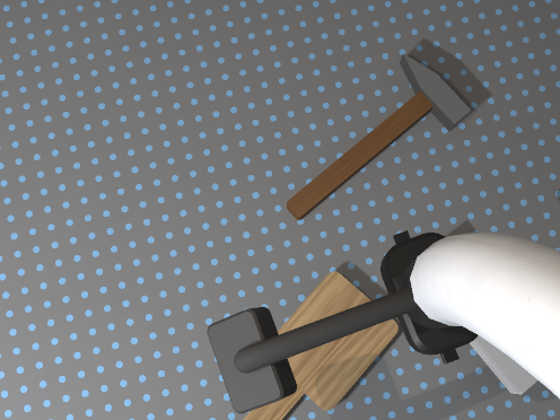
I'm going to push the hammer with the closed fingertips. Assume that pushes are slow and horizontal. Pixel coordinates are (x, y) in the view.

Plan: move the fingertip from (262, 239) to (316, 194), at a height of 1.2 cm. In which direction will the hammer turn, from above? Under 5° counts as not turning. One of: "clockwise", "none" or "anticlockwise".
none
